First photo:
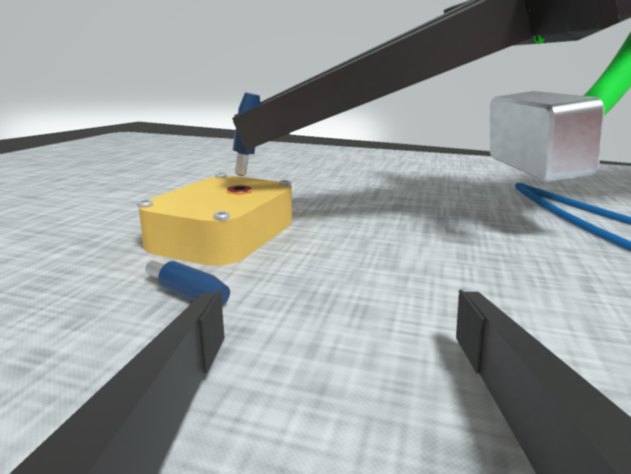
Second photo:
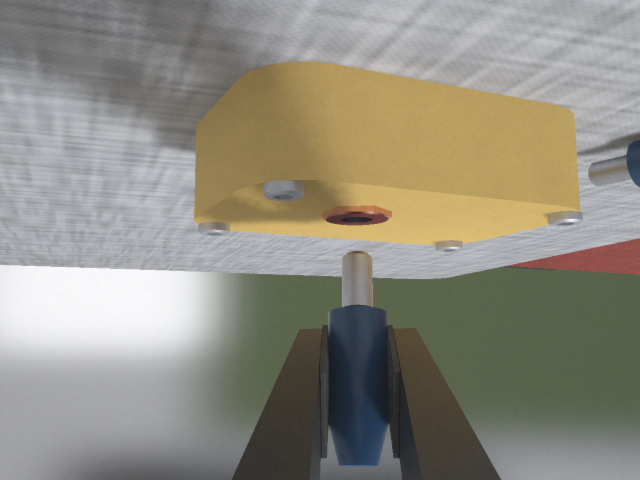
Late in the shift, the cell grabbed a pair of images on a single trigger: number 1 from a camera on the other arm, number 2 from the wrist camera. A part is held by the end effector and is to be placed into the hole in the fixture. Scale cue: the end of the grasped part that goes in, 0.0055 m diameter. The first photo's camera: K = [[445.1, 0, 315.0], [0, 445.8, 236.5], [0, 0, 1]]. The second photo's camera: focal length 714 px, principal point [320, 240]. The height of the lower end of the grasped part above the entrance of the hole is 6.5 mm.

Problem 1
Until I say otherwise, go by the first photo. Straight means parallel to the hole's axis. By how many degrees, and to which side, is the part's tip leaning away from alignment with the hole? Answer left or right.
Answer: 11 degrees, left

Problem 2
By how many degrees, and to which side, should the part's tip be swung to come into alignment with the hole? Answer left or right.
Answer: 11 degrees, right

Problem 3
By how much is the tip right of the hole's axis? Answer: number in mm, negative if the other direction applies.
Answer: 0.6

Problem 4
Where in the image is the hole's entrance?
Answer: [239, 188]

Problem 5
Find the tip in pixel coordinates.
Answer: [240, 174]

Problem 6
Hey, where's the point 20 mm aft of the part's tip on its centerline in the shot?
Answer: [246, 131]

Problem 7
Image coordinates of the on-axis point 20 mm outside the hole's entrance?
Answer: [237, 145]

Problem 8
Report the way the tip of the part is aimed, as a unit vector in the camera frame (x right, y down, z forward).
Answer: [-0.20, 0.92, 0.33]

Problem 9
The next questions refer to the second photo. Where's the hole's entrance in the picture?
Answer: [356, 219]

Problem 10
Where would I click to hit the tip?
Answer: [357, 254]

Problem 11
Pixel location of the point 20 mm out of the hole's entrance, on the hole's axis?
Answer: [358, 328]

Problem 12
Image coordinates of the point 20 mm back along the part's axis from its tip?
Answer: [357, 364]

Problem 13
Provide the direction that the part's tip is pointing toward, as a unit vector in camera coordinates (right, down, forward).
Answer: [0.01, -0.94, 0.34]

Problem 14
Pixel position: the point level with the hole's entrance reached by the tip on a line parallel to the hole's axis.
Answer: [356, 218]

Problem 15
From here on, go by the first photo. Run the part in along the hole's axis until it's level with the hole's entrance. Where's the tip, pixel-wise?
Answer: [240, 188]
